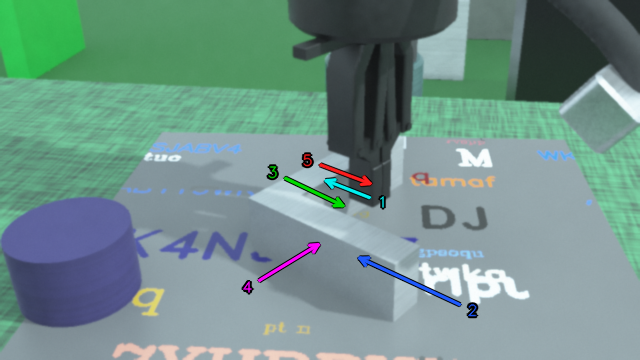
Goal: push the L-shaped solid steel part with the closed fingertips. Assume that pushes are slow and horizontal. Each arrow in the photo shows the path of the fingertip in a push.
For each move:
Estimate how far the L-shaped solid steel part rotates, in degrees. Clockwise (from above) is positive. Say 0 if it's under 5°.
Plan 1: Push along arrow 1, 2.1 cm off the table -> -11
